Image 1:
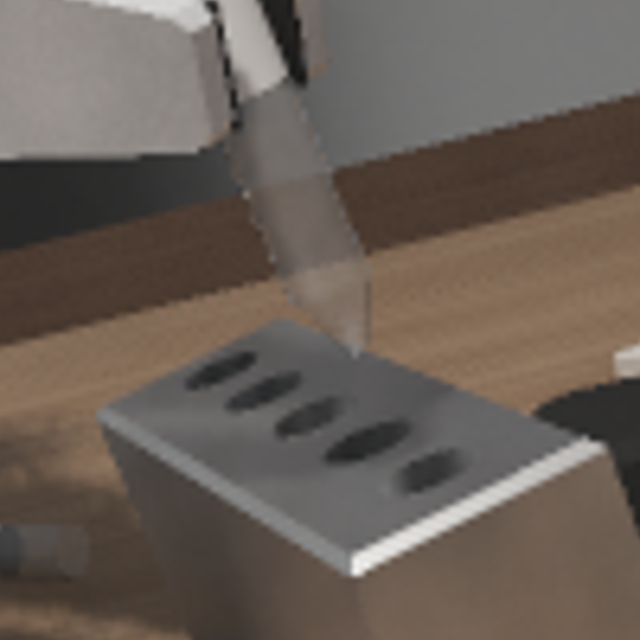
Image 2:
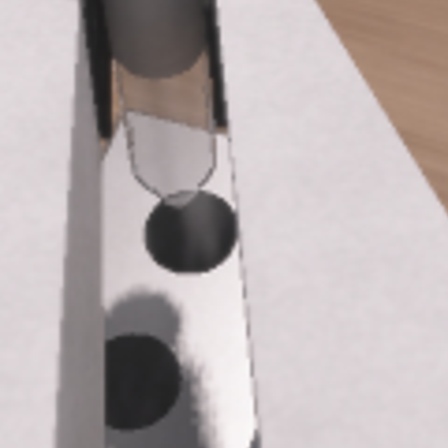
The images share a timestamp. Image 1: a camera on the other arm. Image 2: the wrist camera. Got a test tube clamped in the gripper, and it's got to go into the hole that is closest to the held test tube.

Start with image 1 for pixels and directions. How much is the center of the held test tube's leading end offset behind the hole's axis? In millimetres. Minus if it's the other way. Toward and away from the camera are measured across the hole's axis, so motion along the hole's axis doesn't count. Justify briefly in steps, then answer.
Image 1: tip at [357, 349], hole at [428, 471]
Image 2: tip at [178, 198], hole at [191, 231]
Let g be the gap along the axis, d the offset away from image 1's camera, and s the offset to the right in image 1
s ≈ -2.6 mm
In image 1 it looks 15.6 mm out along the axis: 0.95 g + 0.31 d = 15.6
In image 2 it looks 3.8 mm out along the axis: 0.51 g - 0.62 d + 0.6 s = 3.8
Solving: g = 15.2 mm, d = 3.8 mm
Answer: +3.8
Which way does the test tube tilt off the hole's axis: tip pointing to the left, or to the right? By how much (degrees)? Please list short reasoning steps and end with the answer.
Tip at [357, 349]
30 mm back along its center line: [250, 99]
If it were straight, that would be at [260, 95]
The difference has a component of 10.3 px to the left
At about 9.37 px/mm, that's 10.3 / 9.37 = 1.1 mm
Its tail end leans asin(1.1 / 30) = 2° that way, so its tip points to the right
Answer: right, 2°
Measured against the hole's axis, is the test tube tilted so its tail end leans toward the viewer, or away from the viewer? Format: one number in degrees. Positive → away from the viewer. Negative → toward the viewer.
+1
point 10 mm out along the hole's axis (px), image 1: [398, 391]
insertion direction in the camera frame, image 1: [0.38, 0.83, 0.41]
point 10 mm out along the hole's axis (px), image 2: [184, 186]
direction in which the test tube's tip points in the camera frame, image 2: [0.03, 0.68, 0.73]
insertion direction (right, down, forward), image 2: [0.06, 0.70, 0.71]
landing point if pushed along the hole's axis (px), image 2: [190, 266]
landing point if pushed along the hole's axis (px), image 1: [403, 470]
